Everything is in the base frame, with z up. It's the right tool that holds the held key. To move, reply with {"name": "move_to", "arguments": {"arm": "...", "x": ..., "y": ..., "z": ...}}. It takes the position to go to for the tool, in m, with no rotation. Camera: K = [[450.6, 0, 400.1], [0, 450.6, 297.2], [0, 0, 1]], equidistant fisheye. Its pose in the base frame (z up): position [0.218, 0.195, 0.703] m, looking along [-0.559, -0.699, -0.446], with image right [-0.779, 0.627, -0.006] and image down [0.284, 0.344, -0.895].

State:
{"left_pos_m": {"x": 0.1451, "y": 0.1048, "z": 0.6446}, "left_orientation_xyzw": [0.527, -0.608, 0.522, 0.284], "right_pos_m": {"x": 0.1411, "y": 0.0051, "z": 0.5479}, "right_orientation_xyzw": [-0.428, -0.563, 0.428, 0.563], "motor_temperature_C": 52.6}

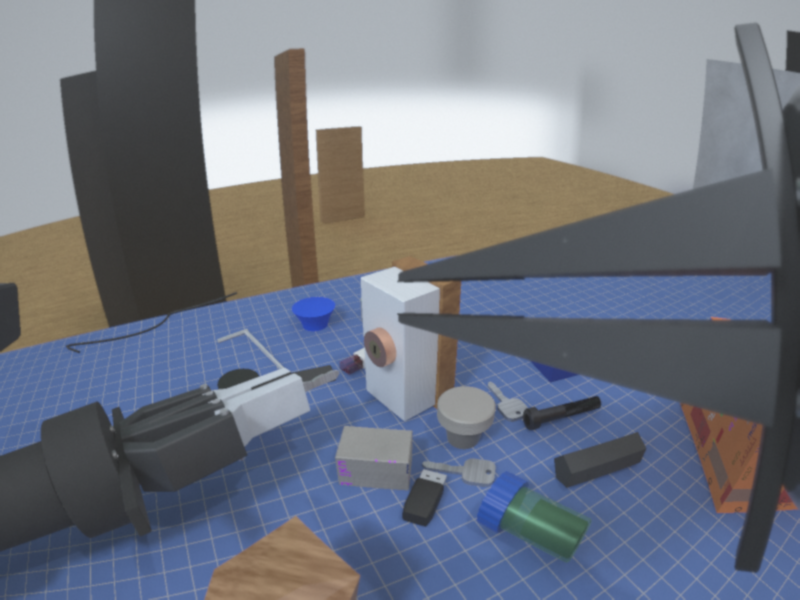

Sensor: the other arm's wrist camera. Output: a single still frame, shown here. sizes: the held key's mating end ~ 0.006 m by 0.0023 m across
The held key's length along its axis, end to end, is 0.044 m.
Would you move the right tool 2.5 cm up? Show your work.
Now at {"x": 0.1411, "y": 0.0051, "z": 0.5479}
Move by {"x": 0.0000, "y": 0.0000, "z": 0.0250}
x: 0.1411 + 0.0000 = 0.1411
y: 0.0051 + 0.0000 = 0.0051
z: 0.5479 + 0.0250 = 0.5729
Answer: {"name": "move_to", "arguments": {"arm": "right", "x": 0.1411, "y": 0.0051, "z": 0.5729}}
